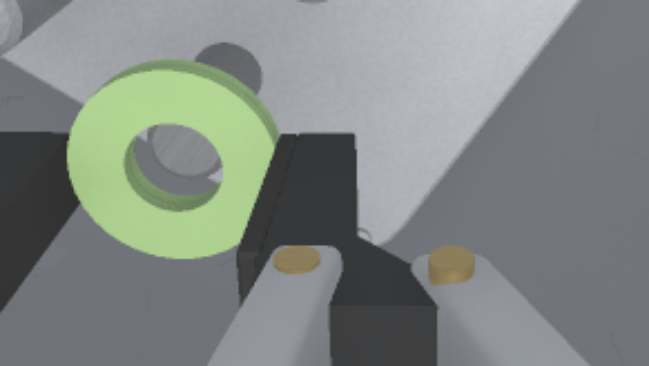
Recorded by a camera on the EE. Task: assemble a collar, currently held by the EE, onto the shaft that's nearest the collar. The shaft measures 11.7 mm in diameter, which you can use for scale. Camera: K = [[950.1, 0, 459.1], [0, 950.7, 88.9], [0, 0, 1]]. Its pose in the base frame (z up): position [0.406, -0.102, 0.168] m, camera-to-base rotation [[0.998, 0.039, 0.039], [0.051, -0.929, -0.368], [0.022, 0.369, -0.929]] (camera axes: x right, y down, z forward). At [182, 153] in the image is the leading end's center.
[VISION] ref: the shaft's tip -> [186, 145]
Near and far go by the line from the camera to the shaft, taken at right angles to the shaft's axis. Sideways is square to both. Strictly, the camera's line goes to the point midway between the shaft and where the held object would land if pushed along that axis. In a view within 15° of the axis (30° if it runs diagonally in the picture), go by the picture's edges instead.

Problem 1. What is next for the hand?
It's lined up and straight, so push it straight on.
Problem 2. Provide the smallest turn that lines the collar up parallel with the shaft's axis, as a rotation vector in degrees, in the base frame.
[0, 0, 0]
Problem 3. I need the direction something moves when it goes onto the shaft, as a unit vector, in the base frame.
[0.00, 0.00, -1.00]
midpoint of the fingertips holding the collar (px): [180, 167]
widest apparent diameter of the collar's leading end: 208 px
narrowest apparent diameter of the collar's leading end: 178 px
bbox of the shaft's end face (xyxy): [153, 114, 220, 175]
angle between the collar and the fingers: 0°
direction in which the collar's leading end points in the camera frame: [-0.02, -0.37, 0.93]
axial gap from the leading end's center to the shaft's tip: 2.6 mm
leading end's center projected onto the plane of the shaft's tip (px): [186, 145]
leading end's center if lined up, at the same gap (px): [182, 153]
